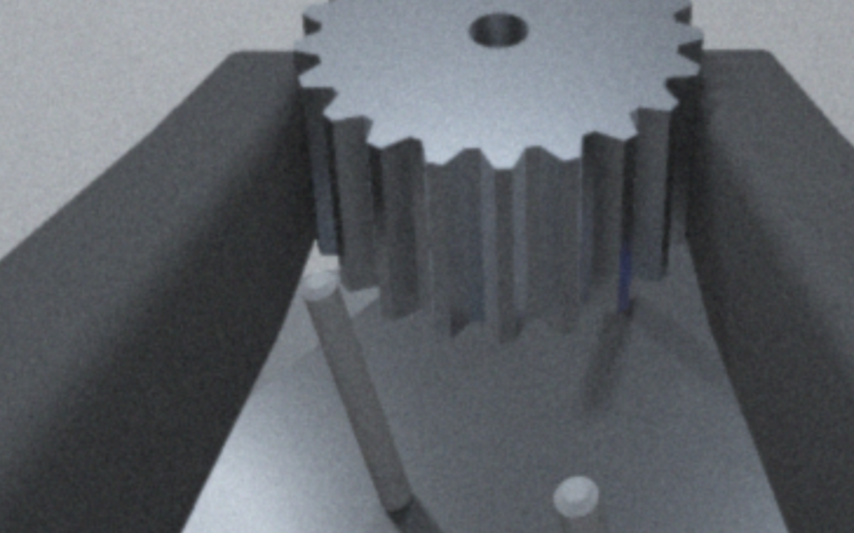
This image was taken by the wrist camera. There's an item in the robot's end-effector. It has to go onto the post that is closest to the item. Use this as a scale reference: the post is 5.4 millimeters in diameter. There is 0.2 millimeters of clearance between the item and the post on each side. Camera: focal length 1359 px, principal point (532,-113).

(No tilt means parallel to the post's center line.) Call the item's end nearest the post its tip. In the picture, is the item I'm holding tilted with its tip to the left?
Yes
